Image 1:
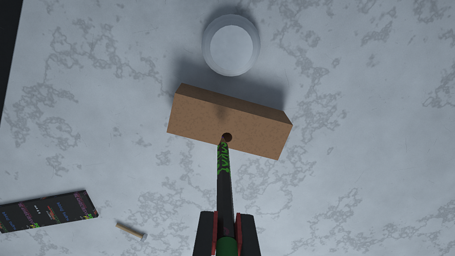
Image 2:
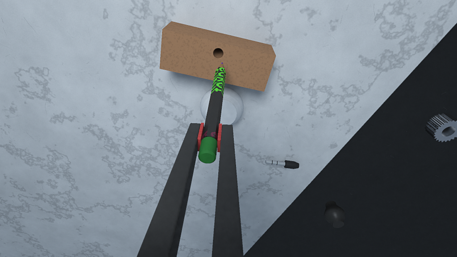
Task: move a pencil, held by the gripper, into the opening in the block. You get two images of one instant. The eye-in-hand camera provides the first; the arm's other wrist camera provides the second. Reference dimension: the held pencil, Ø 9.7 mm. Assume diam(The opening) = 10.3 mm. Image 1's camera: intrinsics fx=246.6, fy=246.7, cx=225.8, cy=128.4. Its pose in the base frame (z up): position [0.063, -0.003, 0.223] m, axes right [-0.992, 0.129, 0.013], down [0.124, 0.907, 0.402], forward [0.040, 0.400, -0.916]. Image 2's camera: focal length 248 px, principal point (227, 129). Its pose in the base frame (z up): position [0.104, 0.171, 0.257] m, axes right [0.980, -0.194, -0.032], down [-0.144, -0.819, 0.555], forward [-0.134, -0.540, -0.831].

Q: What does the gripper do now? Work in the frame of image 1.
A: Tilt the pencil's back end 2.5° farther from the camera, pivoting on its leading end. Shift the pencil 4.0 mm right and 6.2 mm farther from the camera. Then guide it straight in.
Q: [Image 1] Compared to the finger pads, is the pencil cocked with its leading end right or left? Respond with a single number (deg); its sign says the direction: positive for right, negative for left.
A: -1.1
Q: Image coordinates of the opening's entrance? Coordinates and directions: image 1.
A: (226, 137)
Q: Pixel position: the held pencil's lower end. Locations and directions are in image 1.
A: (222, 136)
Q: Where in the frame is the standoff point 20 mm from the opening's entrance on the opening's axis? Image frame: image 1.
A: (227, 147)
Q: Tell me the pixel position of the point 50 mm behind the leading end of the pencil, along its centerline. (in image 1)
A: (223, 163)
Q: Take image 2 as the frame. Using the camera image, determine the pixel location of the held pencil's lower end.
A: (222, 62)
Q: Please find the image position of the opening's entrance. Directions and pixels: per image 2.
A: (218, 53)
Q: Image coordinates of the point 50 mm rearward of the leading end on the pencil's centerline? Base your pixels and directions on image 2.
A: (218, 85)
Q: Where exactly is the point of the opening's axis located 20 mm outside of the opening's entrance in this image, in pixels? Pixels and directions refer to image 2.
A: (216, 59)
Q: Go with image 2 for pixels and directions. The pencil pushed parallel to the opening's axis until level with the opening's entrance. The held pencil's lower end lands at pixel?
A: (222, 59)
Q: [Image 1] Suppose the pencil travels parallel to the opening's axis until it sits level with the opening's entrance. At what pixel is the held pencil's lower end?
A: (222, 131)
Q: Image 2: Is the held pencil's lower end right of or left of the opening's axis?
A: Right
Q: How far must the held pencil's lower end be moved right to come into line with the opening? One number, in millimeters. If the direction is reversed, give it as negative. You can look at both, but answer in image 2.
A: -5.5
